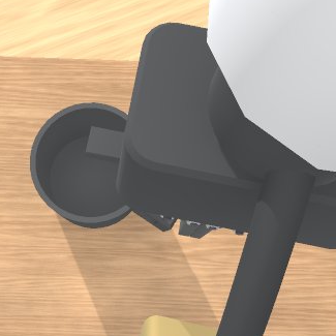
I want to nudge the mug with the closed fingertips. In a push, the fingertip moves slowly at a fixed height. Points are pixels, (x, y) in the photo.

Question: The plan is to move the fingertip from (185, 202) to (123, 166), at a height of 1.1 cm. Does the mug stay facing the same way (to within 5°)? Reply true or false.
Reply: false
